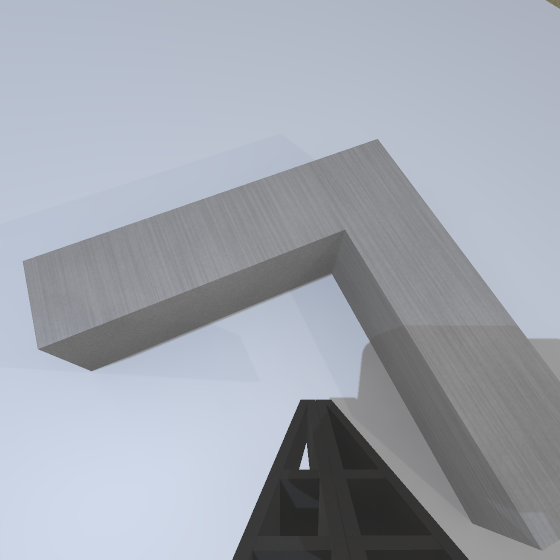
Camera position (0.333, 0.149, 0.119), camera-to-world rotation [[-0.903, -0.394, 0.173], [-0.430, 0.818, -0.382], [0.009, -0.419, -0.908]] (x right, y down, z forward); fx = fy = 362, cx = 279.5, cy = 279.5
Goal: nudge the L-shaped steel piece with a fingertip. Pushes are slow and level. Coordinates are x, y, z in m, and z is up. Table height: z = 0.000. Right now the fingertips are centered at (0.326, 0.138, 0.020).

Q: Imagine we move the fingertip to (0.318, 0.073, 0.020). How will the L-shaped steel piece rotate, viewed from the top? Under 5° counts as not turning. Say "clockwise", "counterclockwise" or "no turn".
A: counterclockwise
